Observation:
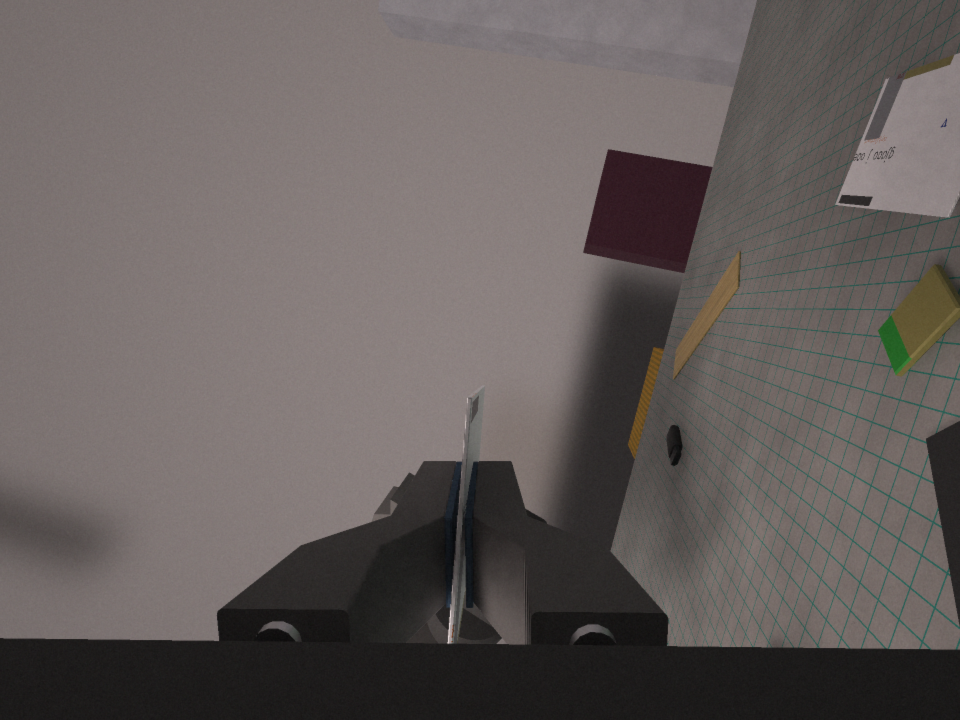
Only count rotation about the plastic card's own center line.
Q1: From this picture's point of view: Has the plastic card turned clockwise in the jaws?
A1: Yes
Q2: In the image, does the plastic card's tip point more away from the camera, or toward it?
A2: Away
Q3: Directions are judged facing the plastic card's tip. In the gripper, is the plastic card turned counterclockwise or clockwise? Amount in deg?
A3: 5 degrees counterclockwise
